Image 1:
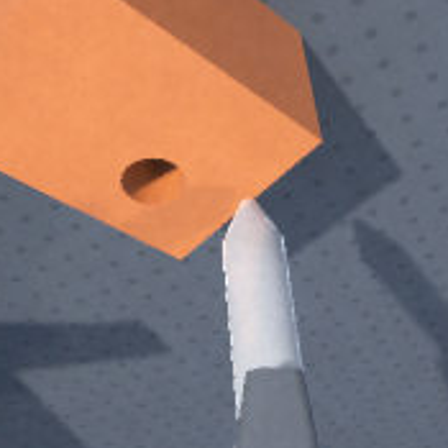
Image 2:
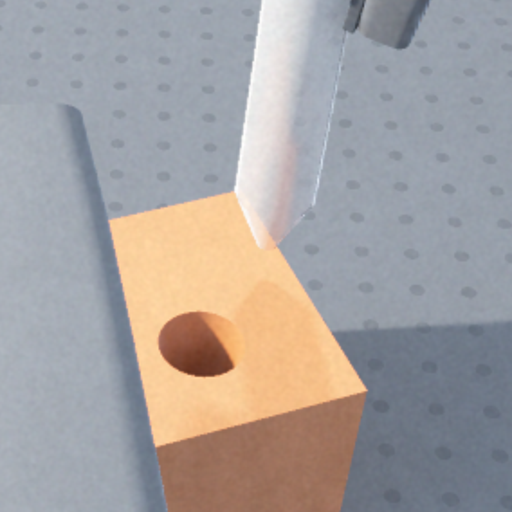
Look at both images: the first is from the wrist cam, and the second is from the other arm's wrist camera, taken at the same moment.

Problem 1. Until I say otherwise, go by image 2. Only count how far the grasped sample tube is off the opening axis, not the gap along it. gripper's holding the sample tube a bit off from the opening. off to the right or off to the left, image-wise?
to the right
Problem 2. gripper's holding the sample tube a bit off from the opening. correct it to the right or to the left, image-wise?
to the left
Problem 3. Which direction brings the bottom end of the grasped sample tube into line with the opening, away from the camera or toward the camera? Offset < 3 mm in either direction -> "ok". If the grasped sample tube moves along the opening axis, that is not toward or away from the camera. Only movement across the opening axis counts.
toward
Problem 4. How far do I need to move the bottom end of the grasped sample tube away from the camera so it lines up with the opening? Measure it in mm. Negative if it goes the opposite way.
-15
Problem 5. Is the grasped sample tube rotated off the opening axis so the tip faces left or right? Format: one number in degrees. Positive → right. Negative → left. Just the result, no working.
-1.0
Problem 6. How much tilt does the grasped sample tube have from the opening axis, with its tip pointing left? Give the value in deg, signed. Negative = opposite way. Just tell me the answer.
1.0
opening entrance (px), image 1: [153, 182]
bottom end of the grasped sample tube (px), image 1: [248, 203]
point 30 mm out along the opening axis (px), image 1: [154, 322]
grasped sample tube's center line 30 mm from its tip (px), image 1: [265, 349]
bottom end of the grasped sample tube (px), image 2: [266, 243]
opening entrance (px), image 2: [201, 343]
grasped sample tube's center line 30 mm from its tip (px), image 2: [296, 65]
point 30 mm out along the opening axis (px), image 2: [220, 169]
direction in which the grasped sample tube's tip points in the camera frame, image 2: [-0.01, 0.74, 0.68]
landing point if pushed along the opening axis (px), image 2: [263, 269]
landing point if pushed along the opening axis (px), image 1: [246, 183]
